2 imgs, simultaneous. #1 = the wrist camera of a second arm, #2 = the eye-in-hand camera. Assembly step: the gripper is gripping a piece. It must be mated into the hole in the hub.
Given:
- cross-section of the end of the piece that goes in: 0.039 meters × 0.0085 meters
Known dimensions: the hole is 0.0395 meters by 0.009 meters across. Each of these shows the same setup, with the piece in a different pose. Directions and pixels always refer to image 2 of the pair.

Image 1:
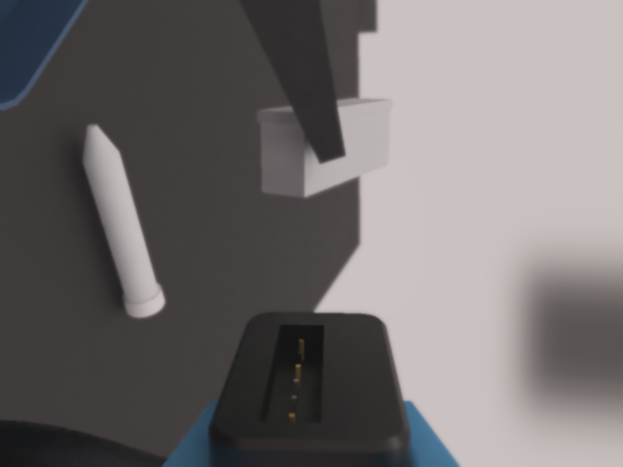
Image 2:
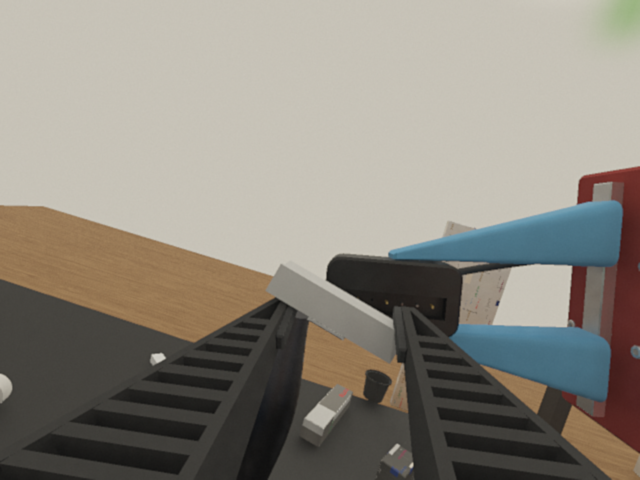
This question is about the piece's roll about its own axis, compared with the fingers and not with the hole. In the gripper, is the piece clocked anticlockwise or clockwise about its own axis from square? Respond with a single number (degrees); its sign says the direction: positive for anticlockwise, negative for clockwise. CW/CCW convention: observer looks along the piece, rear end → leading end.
-26

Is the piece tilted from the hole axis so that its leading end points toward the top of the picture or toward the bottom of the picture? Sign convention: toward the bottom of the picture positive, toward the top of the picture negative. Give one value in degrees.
0

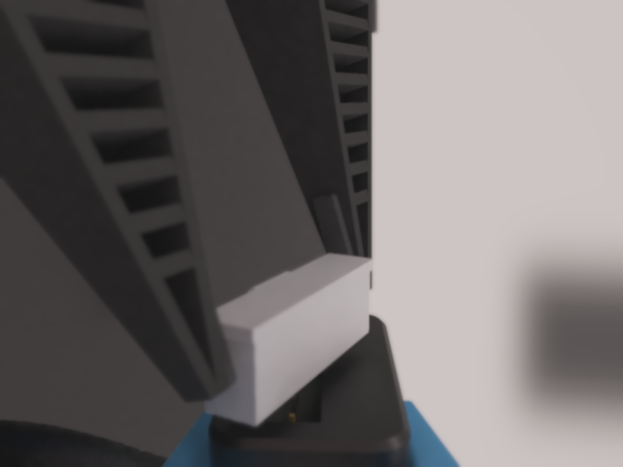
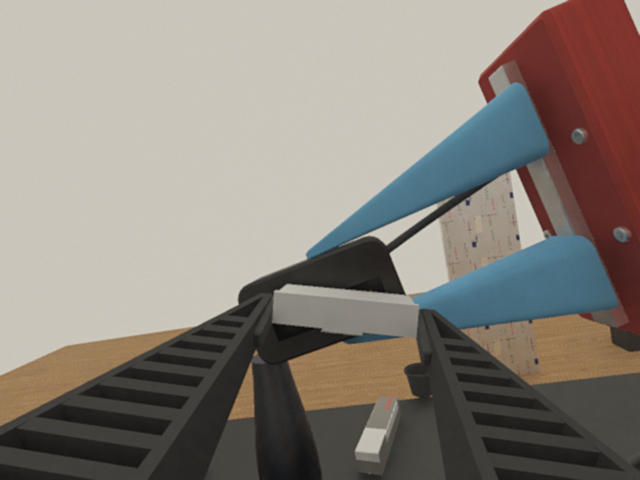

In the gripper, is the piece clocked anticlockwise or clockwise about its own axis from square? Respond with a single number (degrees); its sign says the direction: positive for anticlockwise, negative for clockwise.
0

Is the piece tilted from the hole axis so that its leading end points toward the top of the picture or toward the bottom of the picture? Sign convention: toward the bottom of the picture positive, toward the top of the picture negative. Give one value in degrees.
0

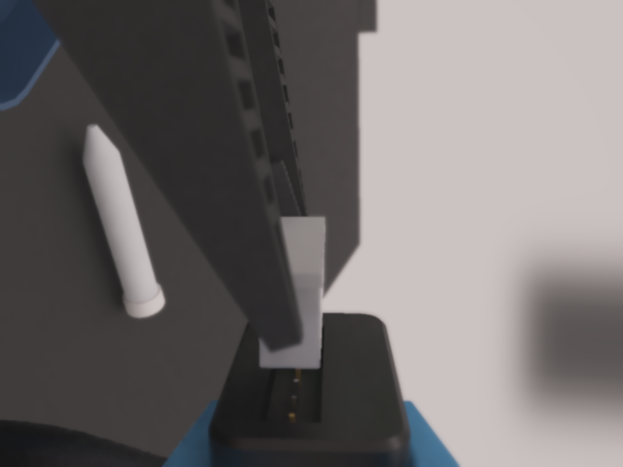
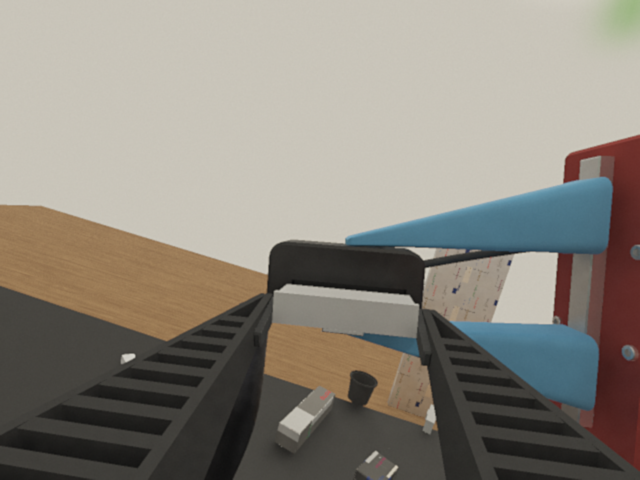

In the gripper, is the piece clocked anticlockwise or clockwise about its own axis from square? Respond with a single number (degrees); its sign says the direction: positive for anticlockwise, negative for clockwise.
0

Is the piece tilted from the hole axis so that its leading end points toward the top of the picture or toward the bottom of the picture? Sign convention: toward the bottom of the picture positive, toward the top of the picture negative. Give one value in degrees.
0

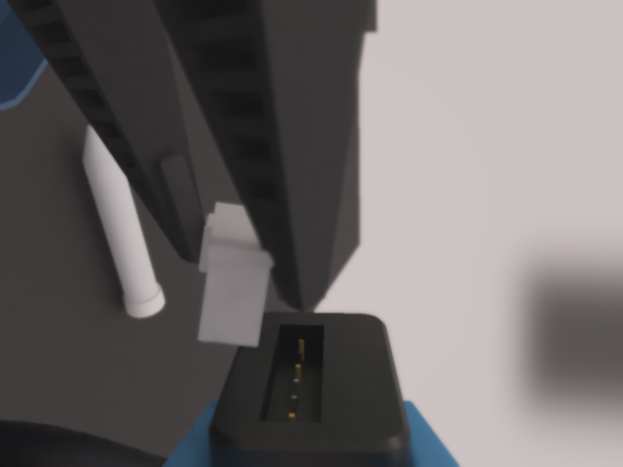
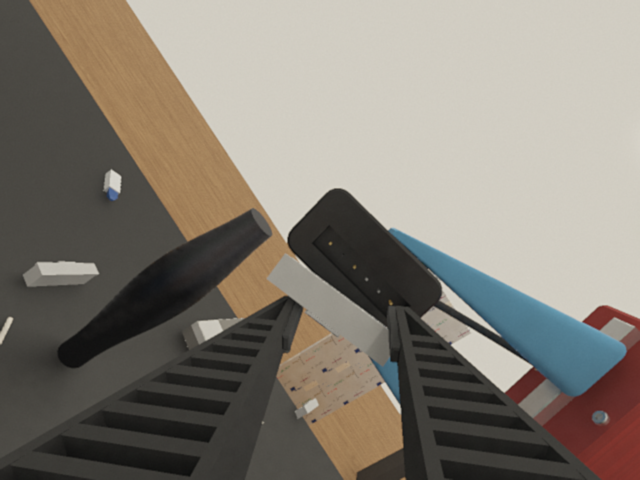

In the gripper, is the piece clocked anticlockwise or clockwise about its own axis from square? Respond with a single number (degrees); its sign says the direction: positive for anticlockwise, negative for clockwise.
-31

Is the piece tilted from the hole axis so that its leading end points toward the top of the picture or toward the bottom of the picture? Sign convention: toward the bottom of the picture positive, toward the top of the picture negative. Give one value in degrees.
8

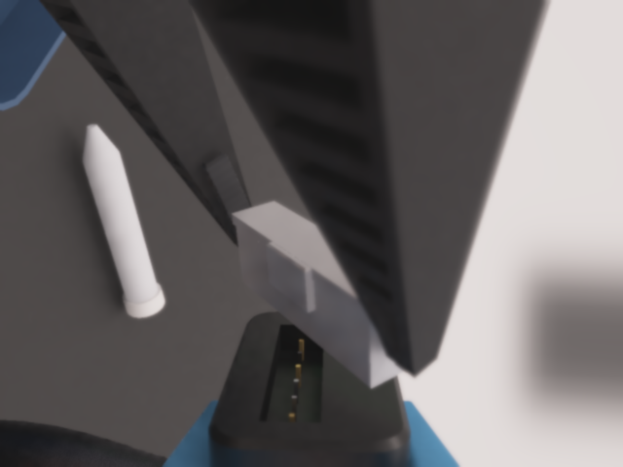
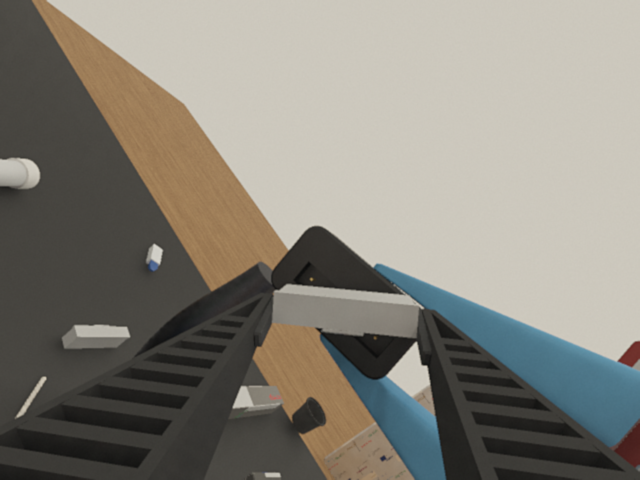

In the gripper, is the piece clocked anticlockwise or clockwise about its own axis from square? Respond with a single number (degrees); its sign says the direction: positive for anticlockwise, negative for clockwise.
0

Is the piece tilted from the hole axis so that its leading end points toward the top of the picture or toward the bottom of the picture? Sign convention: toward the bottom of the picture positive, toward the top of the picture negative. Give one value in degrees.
-11

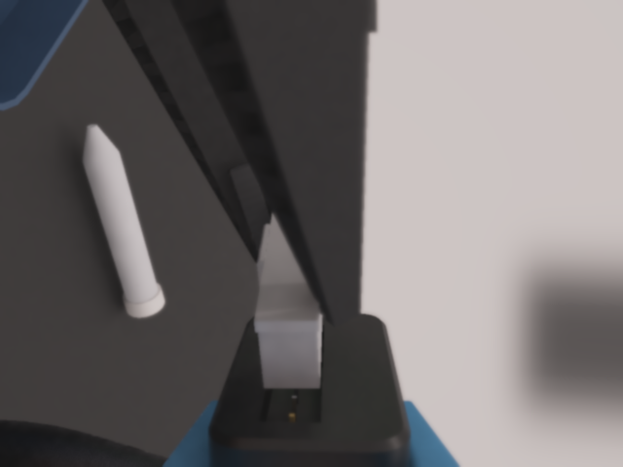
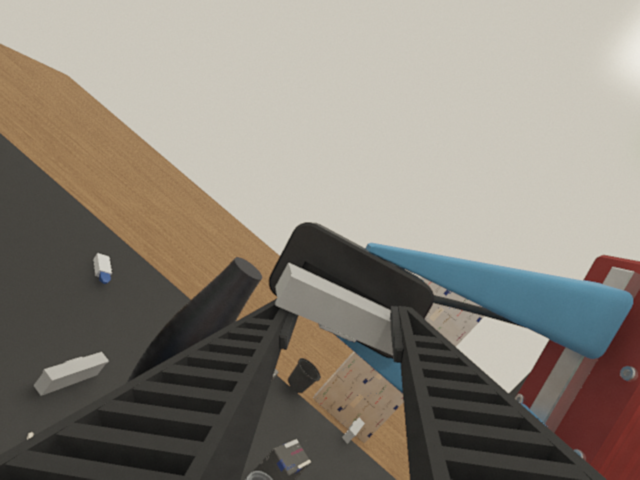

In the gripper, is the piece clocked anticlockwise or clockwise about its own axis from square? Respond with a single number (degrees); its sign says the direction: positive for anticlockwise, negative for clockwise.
-26

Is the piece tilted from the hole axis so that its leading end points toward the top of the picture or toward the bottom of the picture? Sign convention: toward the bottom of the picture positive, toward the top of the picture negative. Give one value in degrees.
-11
